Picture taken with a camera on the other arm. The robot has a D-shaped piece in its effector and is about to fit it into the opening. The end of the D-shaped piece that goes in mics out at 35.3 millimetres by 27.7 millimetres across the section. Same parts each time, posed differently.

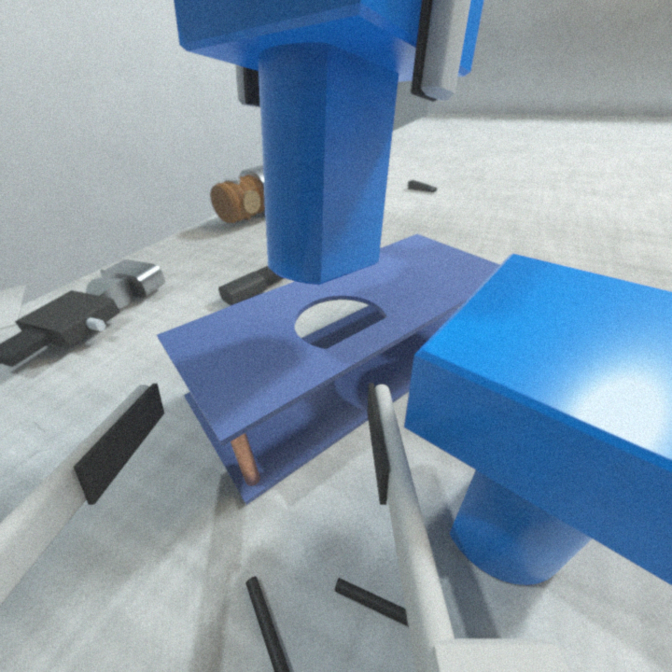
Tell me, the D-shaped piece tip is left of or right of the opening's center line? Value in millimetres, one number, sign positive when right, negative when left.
-4
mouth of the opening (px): (340, 320)

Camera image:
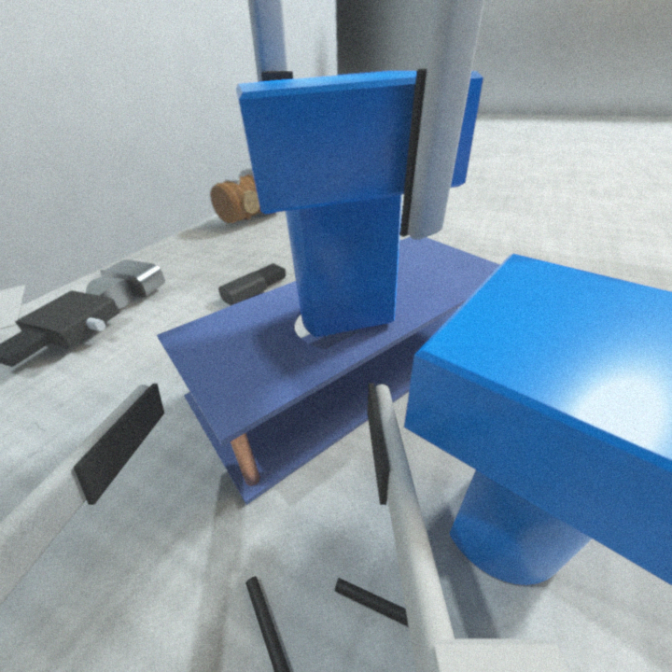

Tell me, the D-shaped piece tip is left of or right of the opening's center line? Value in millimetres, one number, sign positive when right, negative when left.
3
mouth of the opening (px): (340, 320)

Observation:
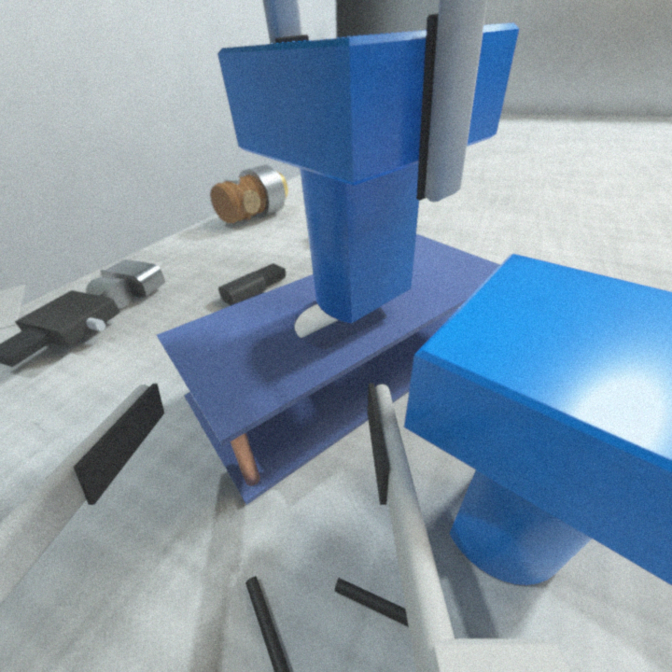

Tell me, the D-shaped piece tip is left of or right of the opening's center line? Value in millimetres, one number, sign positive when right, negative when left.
9
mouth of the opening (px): (340, 320)

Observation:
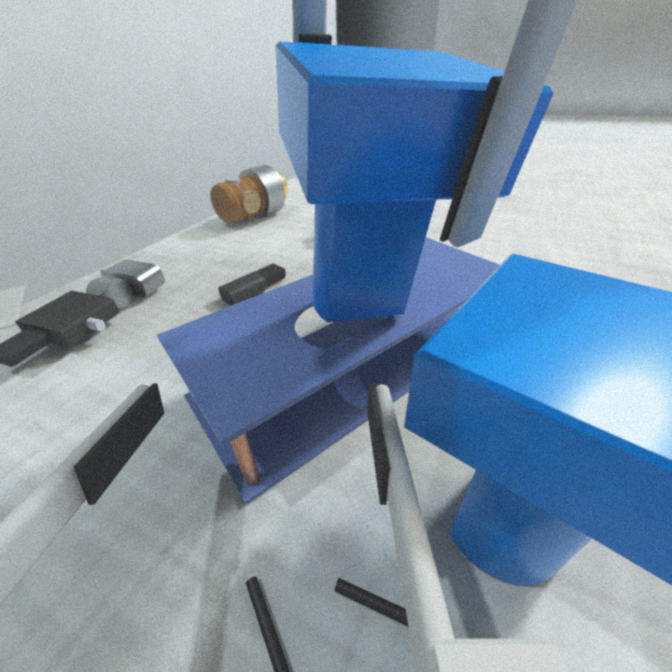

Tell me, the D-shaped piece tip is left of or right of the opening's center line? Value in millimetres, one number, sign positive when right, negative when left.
7
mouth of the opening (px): (340, 320)
